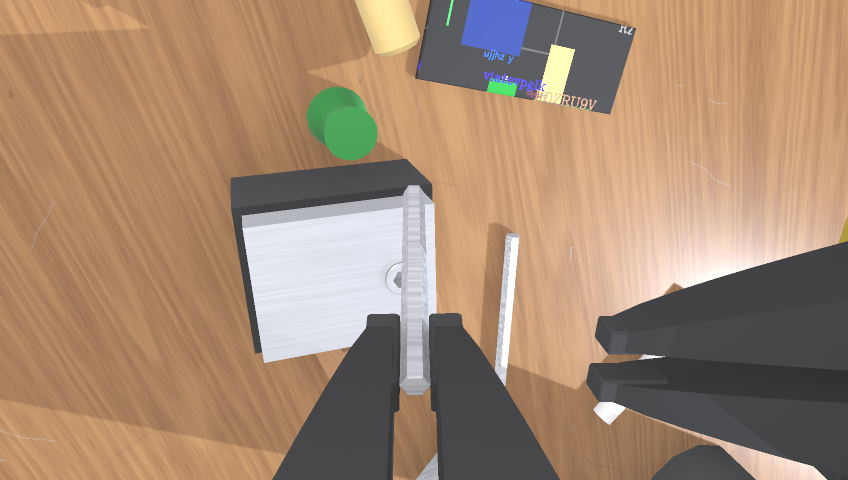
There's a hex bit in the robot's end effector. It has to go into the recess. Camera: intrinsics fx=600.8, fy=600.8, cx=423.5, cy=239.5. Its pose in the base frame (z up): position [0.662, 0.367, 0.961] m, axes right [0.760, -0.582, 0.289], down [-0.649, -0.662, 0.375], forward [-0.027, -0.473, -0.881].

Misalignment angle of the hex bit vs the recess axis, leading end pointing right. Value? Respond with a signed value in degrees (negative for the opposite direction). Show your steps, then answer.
Leading end at (413, 192)
50 mm back along its center line: (414, 290)
If it were straight, that would be at (468, 253)
The difference has a component of 50.0 px left
At about 3.76 px/mm, that's 50.0 / 3.76 = 13.3 mm
Its back end leans asin(13.3 / 50) = 15° that way, so its leading end points right
Final answer: 15

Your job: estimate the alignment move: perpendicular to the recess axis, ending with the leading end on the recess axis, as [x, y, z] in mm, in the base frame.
[-22.8, -26.4, 0.0]

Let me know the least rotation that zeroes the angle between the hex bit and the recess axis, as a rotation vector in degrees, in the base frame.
[0, 20, 0]

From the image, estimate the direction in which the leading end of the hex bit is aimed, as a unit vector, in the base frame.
[0.33, 0.00, -0.94]

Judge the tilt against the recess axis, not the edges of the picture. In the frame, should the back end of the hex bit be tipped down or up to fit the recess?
up

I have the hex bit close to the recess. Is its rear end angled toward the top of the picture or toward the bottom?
Bottom

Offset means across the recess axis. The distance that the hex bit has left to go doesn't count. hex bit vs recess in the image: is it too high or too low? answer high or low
high

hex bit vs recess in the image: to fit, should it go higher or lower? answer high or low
low

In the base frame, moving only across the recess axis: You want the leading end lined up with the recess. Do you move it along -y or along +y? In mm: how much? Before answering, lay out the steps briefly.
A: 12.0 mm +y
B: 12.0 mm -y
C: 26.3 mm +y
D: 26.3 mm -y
Move right ≈ -2.0 mm, along [0.79, -0.61, 0.00]
Move down in the image ≈ 34.8 mm, along [-0.61, -0.79, 0.00]
y: -2.0 × -0.61 + 34.8 × -0.79 = -26.3 mm
Final answer: D

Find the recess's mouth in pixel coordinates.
(403, 279)

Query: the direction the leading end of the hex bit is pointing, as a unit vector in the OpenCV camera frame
[-0.02, -0.57, 0.82]

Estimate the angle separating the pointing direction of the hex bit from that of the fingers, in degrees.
0

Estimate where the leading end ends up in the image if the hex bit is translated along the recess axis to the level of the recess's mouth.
(407, 185)
